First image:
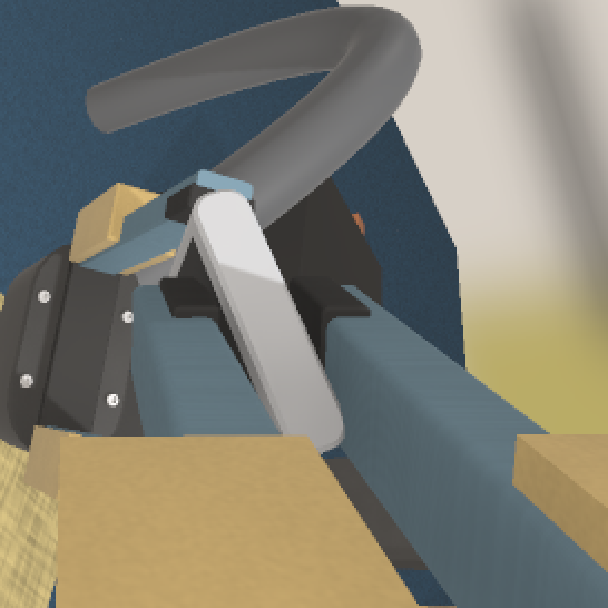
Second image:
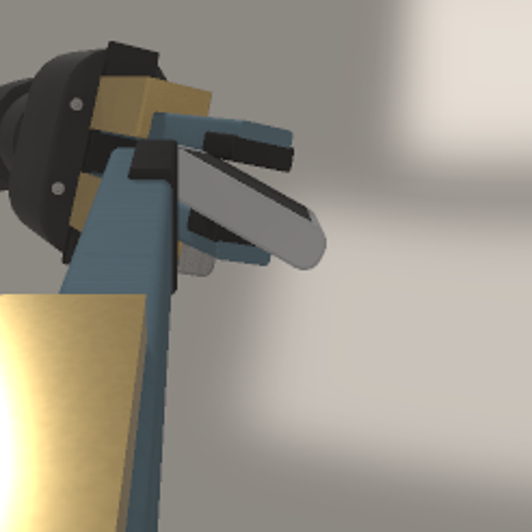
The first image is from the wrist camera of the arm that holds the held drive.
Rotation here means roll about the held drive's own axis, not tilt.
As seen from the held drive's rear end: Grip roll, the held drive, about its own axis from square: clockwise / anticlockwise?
anticlockwise

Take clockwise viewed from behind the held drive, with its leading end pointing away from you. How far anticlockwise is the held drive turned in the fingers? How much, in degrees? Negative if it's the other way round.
18
